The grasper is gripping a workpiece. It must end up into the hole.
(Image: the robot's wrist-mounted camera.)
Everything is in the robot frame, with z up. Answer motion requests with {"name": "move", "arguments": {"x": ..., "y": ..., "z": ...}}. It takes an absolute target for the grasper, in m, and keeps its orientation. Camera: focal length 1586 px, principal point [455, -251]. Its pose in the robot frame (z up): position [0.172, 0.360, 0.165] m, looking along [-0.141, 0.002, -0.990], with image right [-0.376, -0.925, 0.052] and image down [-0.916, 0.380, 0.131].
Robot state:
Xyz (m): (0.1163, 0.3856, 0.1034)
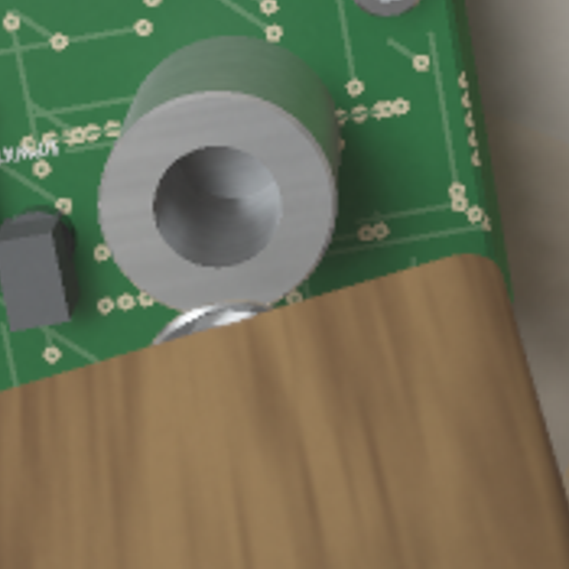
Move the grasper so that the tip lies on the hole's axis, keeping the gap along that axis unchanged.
{"name": "move", "arguments": {"x": 0.1141, "y": 0.3902, "z": 0.1034}}
